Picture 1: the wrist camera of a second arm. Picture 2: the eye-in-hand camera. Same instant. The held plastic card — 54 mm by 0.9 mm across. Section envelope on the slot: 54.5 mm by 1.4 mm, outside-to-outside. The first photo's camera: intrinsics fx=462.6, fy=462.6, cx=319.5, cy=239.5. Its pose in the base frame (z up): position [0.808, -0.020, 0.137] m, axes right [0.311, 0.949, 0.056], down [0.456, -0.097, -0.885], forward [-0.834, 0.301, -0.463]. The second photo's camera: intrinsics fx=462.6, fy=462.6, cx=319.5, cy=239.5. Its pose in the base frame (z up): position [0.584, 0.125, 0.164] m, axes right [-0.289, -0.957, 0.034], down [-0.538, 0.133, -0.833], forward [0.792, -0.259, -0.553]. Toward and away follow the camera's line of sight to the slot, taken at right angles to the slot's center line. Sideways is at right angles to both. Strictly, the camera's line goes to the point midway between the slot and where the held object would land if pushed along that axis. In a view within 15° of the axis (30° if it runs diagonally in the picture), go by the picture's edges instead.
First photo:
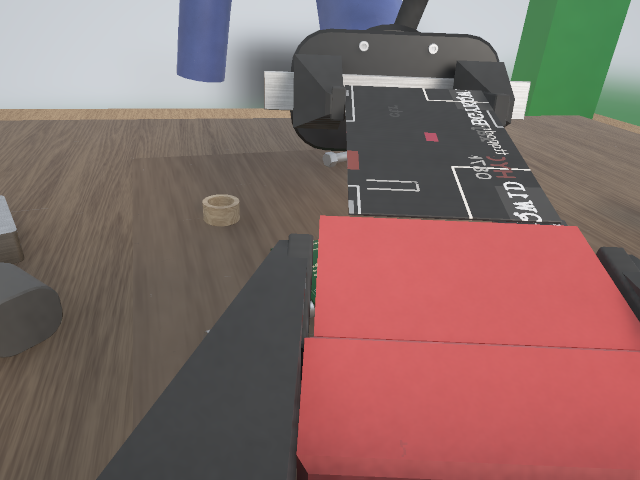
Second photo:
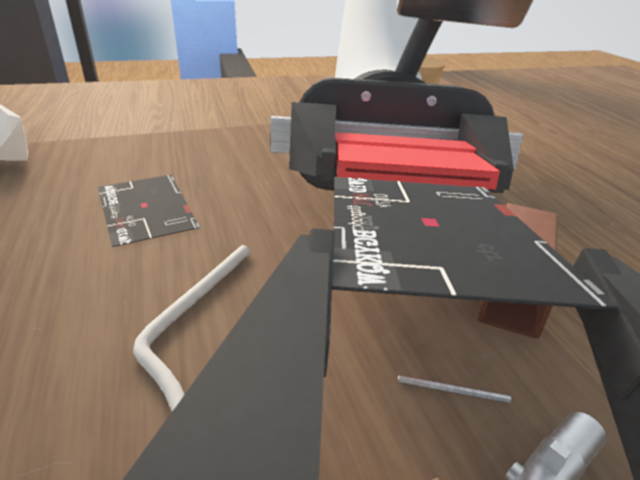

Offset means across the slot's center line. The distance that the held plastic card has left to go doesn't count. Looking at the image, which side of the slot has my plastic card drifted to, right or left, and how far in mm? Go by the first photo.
Right, 3.2 mm

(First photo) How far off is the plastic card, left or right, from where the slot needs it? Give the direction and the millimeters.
3.2 mm right

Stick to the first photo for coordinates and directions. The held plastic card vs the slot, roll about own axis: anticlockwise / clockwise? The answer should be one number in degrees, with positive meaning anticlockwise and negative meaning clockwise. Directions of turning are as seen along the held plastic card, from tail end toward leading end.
0

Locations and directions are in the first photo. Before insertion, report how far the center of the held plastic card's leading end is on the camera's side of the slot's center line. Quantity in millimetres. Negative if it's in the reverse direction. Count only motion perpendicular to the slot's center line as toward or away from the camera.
-3.1

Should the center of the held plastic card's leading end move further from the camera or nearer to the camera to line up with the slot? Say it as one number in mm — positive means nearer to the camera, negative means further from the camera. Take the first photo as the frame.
3.1
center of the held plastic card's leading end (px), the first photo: (455, 218)
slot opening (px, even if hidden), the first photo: (445, 232)
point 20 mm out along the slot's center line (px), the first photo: (432, 186)
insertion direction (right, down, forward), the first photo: [-0.03, 0.64, -0.77]
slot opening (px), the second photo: (417, 174)
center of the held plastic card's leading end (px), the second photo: (409, 183)
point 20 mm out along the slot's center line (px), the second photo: (427, 188)
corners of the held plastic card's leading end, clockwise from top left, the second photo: (338, 177), (480, 187), (479, 189), (338, 179)
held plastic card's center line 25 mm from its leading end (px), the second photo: (420, 203)
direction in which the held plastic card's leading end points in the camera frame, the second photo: [0.03, -0.37, 0.93]
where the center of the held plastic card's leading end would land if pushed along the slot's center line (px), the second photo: (406, 177)
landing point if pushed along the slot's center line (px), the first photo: (461, 238)

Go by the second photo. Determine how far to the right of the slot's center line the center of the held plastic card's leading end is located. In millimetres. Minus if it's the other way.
-4.3

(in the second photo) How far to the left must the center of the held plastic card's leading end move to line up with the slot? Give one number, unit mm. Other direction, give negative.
-4.3

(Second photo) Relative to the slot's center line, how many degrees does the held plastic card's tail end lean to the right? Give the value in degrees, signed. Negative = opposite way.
0
